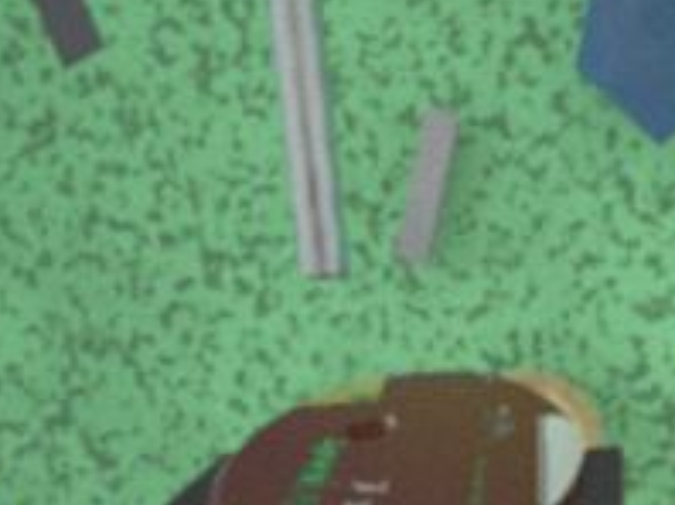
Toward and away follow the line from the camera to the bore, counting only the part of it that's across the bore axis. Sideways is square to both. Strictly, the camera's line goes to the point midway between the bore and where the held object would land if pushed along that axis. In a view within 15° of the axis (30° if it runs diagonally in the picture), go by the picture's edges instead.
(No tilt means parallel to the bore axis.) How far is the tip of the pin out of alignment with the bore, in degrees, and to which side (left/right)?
2 degrees, left
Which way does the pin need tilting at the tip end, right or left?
Right
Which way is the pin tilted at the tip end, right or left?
Left
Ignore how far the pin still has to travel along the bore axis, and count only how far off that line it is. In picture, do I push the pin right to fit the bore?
Yes
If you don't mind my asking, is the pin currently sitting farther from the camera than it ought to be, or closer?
closer
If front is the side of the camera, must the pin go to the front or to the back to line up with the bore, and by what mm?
To the back, 1.5 mm.
